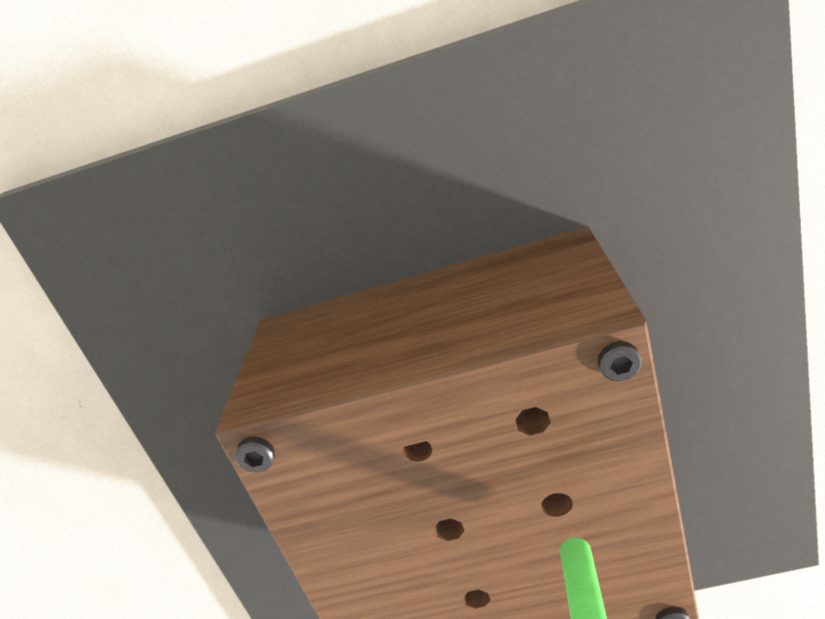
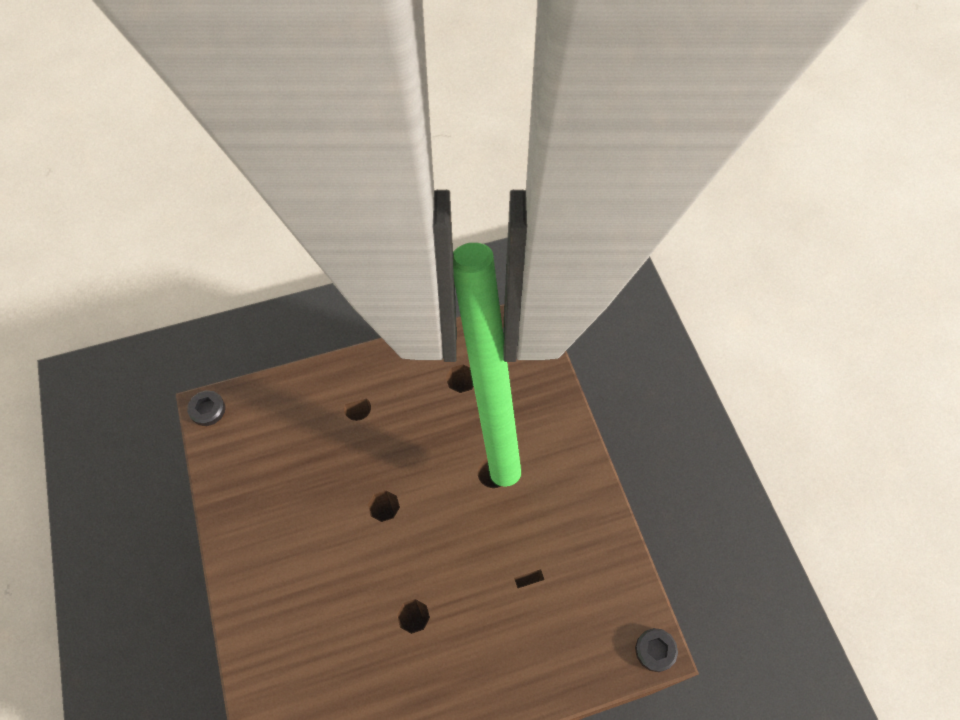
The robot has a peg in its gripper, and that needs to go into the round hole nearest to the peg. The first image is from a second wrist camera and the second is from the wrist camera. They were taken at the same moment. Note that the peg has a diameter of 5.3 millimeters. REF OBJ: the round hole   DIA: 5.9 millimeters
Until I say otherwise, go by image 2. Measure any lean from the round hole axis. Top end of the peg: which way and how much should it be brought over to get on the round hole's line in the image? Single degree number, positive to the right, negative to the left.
7°
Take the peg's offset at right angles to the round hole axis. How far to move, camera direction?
2.7 mm away from the camera.
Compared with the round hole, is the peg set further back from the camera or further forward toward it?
Further forward
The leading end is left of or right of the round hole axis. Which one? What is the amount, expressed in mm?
Right, 2.2 mm
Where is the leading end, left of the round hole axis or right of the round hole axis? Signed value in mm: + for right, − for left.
2.2
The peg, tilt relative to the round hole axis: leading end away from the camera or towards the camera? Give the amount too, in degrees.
Towards, 11°
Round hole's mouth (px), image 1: (556, 505)
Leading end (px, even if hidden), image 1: (574, 548)
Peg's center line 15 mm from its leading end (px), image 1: (586, 607)
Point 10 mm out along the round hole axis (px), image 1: (567, 547)
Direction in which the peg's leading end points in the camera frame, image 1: [0.11, -0.28, 0.95]
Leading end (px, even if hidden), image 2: (506, 474)
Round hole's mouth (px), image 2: (493, 472)
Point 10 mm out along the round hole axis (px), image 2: (494, 453)
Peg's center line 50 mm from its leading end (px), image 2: (473, 269)
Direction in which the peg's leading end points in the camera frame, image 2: [0.11, 0.62, 0.78]
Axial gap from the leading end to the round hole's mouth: 7.7 mm
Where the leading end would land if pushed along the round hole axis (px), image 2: (504, 488)
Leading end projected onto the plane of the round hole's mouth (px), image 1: (566, 516)
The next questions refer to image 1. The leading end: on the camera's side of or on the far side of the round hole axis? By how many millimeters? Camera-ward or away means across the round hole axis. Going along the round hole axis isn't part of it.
Far side, 3.4 mm
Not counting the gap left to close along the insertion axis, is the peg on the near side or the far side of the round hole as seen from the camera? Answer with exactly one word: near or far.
far
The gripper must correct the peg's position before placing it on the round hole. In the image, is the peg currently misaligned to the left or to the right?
To the right
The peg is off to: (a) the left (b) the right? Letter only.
b
